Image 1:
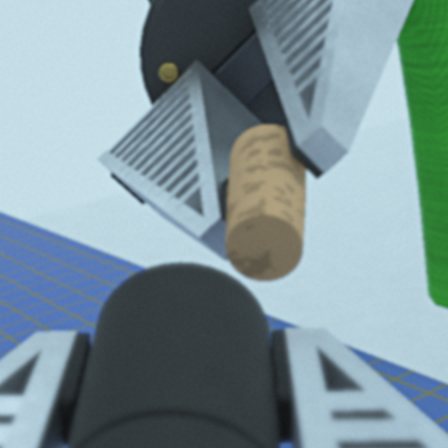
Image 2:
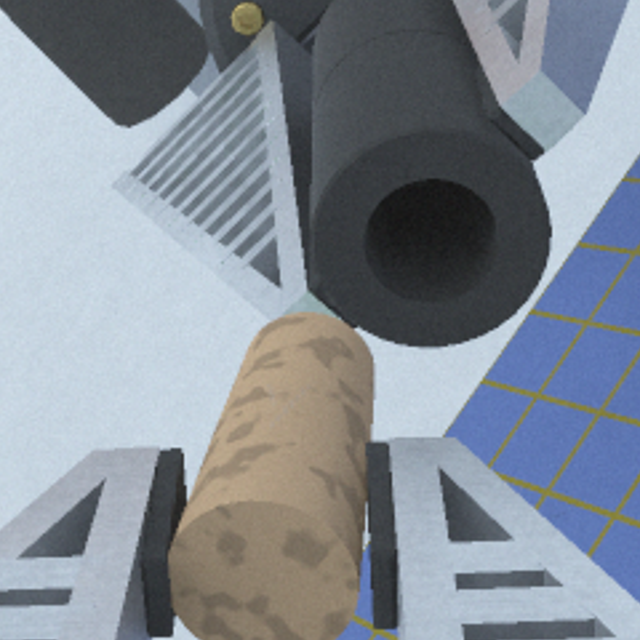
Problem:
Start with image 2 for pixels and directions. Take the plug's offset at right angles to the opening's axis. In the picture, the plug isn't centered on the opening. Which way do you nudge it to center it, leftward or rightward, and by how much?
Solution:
Rightward, 11.9 mm
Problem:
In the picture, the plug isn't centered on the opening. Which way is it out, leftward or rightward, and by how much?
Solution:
Leftward, 11.9 mm
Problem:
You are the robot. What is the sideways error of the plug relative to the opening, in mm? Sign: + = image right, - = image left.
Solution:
-11.9 mm
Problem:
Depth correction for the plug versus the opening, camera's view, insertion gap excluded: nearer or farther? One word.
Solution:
nearer
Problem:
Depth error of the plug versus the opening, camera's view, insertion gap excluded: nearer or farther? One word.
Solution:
farther
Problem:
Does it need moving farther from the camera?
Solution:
No.
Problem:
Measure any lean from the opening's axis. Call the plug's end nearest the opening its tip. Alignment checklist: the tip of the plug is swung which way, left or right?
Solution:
right
